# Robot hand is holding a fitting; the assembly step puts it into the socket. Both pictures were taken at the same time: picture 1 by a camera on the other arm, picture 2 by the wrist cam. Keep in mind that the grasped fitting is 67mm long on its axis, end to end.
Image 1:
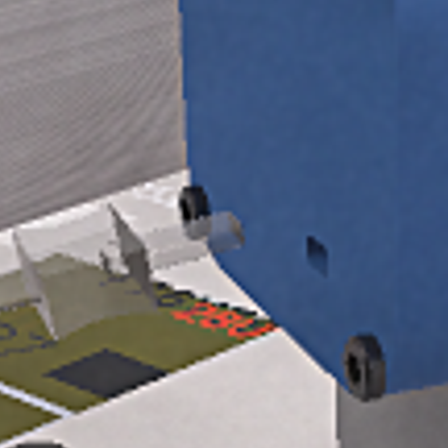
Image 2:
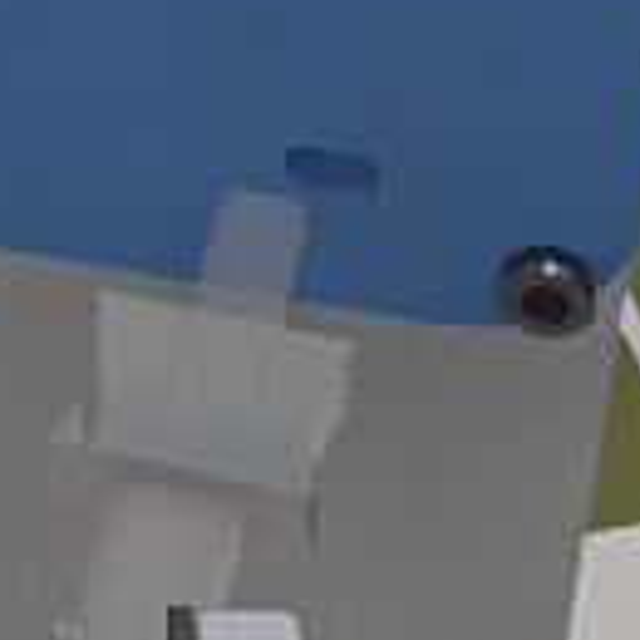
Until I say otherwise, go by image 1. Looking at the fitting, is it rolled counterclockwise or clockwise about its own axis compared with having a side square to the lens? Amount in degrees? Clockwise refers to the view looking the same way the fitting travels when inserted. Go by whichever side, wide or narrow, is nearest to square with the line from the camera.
Unclear from this view: somewhere between 31.0° clockwise and 5.0° counterclockwise. A closer look or another angle would help.
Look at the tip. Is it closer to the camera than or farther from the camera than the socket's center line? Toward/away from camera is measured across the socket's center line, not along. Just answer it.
Farther
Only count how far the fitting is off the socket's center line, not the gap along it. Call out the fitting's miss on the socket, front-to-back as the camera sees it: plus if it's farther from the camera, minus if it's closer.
+1.9 mm
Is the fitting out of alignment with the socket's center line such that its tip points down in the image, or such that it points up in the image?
Up
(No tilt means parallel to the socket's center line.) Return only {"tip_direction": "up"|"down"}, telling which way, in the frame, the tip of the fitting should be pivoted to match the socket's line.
{"tip_direction": "down"}
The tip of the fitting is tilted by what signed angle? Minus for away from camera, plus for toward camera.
+5.2°
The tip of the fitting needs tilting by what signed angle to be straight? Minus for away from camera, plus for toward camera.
-5.2°
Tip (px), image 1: [236, 228]
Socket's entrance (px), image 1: [317, 256]
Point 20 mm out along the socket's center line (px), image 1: [133, 285]
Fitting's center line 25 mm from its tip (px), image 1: [4, 291]
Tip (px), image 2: [265, 207]
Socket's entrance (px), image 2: [331, 171]
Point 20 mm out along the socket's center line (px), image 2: [281, 396]
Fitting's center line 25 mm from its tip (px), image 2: [166, 549]
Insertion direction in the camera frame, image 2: [0.24, -0.54, 0.81]
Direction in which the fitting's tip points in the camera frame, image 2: [0.28, -0.64, 0.71]
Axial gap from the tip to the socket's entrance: 7.7 mm
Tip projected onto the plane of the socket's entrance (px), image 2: [285, 127]
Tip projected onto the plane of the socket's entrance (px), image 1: [305, 217]
